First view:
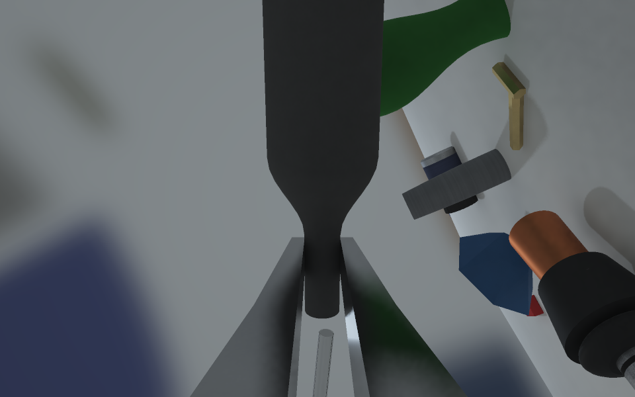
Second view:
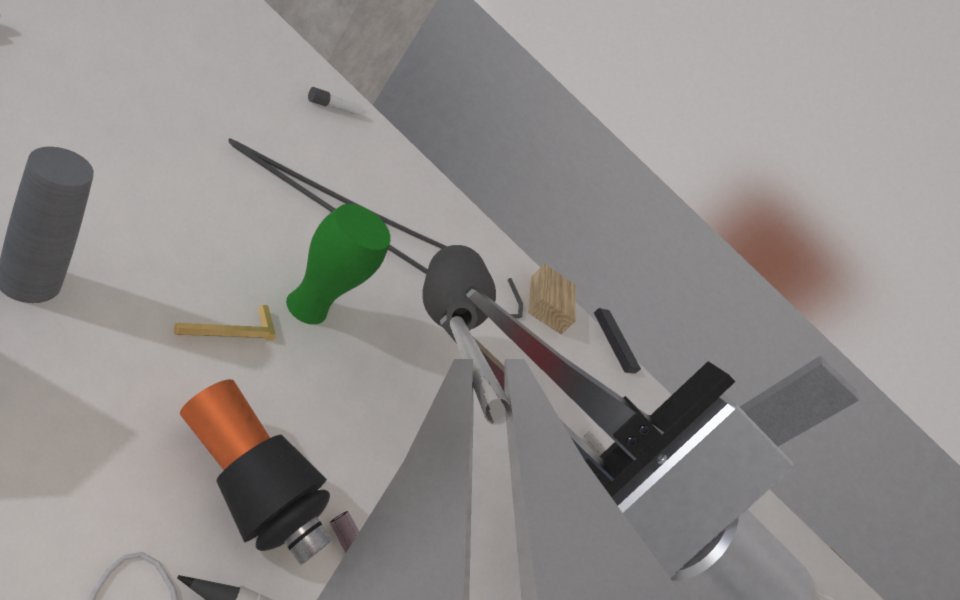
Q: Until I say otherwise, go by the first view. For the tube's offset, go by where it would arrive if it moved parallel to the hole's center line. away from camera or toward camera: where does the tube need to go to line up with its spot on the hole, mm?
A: toward camera, 1 mm
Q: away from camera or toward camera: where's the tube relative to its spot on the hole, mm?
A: away from camera, 1 mm
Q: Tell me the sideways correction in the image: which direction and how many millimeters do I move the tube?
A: Left, 2 mm
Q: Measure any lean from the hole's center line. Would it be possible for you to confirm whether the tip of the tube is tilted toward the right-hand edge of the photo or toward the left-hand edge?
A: It is tilted toward the right-hand edge.
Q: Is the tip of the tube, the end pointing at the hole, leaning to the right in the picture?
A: Yes
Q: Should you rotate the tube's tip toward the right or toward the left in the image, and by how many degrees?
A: Toward the left, 5°
